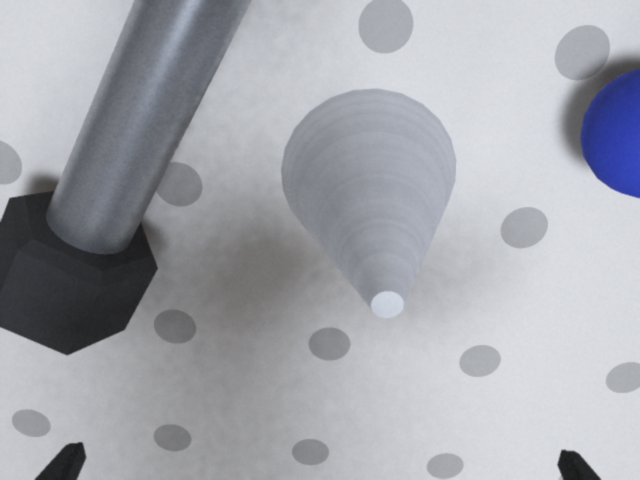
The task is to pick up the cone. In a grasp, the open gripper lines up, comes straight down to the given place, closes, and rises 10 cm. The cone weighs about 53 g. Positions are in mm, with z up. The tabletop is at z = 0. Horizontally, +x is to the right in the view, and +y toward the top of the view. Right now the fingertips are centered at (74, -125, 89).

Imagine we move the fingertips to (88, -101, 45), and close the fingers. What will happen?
It's held firmly, and lifts cleanly.

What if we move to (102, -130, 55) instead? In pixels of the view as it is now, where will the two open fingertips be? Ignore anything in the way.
(247, 358) and (623, 363)

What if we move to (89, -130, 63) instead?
(189, 379) and (582, 385)

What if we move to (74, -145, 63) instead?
(136, 424) and (508, 430)

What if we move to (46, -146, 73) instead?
(9, 457) and (400, 463)

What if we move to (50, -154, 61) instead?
(51, 442) and (407, 448)
